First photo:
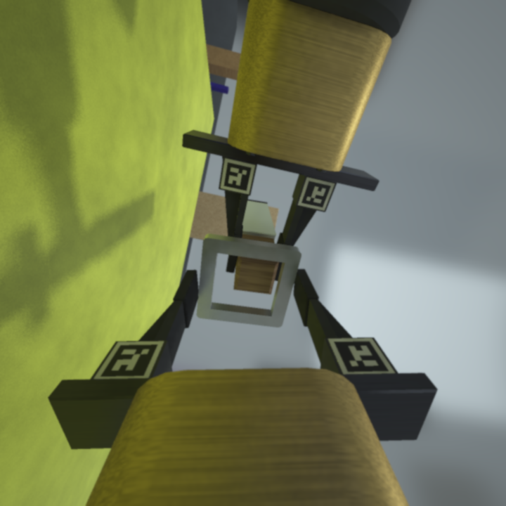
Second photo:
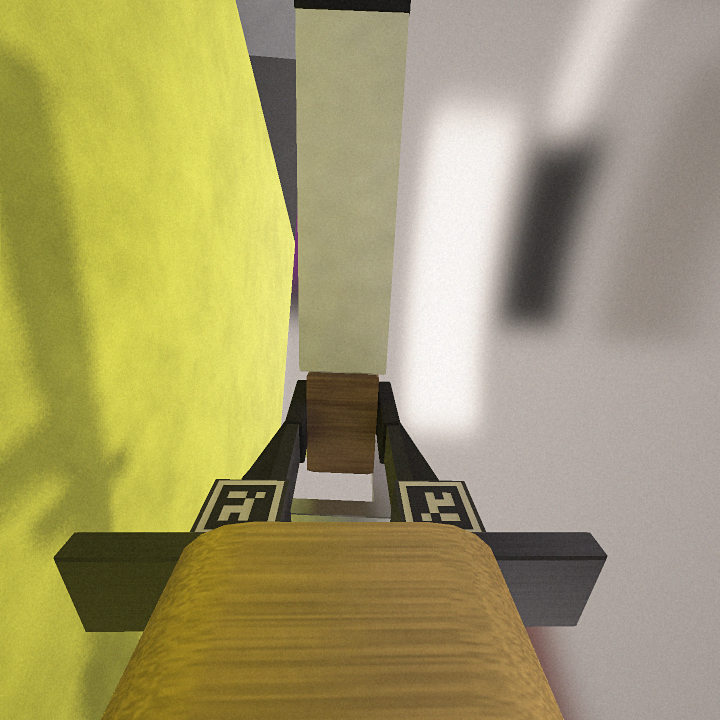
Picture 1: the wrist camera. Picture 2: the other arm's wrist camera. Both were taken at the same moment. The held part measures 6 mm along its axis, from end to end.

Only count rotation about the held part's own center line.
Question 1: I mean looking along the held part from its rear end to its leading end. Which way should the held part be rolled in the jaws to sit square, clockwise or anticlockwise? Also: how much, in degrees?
9.1° anticlockwise

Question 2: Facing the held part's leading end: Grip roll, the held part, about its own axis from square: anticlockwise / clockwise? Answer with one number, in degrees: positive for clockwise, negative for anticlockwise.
-9.1

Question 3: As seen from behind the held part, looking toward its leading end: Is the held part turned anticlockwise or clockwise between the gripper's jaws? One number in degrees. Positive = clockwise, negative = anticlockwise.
9.1
